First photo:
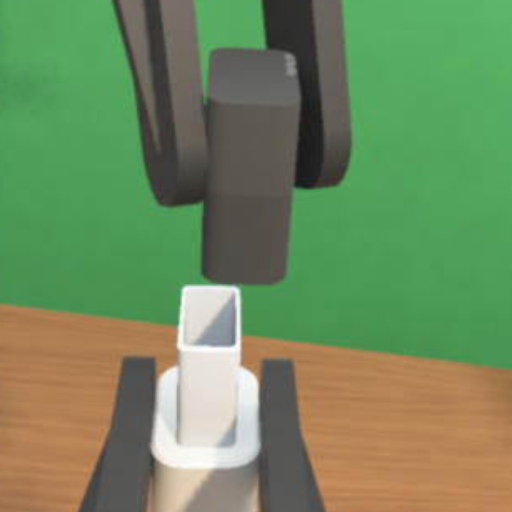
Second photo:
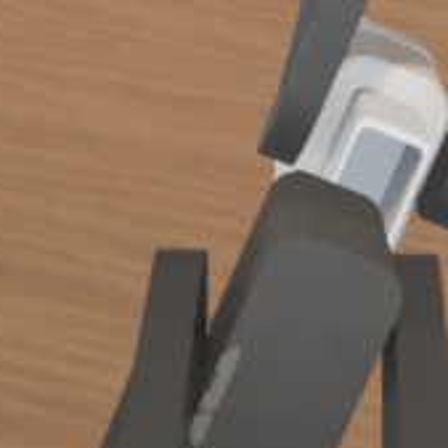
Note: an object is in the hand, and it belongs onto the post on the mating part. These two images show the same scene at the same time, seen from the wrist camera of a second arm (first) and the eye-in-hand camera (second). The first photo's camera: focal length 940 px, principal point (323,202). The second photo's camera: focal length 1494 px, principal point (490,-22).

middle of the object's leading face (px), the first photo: (243,246)
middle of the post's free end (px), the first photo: (210,316)
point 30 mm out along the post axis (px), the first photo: (216,141)
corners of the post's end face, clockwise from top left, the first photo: (183,285), (239,286), (240,351), (177,350)
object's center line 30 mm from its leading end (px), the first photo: (252,74)
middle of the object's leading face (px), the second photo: (295,276)
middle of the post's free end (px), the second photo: (365,202)
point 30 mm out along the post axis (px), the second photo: (375,285)
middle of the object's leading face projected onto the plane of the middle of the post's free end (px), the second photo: (296,254)
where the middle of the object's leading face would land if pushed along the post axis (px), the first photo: (241,288)
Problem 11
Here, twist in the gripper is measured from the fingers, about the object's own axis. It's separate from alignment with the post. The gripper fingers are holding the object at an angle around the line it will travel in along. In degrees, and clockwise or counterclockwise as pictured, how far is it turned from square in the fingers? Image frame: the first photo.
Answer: 21 degrees, clockwise
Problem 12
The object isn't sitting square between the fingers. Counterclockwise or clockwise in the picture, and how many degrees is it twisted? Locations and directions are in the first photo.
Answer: Clockwise, 21°
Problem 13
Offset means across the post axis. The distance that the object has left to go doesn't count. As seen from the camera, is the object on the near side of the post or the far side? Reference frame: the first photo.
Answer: far
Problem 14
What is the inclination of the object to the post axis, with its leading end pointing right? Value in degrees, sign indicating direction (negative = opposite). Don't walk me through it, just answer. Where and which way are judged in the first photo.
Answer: 0
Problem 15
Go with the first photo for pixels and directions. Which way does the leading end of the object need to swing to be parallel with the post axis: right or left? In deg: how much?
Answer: 0°
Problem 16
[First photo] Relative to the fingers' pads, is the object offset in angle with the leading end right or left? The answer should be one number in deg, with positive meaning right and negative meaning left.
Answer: 1
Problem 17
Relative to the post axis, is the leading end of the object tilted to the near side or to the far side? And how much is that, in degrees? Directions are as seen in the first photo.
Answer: far side, 3°
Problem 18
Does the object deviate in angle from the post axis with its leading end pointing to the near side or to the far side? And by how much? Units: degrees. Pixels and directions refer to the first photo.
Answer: far side, 3°
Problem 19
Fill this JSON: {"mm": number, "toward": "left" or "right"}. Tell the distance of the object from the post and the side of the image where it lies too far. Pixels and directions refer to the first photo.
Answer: {"mm": 5, "toward": "right"}
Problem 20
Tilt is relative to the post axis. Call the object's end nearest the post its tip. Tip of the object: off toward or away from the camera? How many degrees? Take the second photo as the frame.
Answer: Away, 3°
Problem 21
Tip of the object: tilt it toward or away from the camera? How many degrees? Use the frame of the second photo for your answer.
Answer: Toward, 3°
